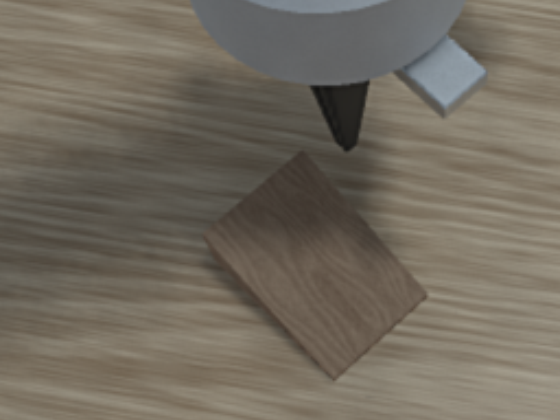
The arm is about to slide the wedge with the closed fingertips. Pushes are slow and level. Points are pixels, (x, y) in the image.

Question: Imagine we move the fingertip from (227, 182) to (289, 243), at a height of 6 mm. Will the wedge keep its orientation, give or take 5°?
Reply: Yes.
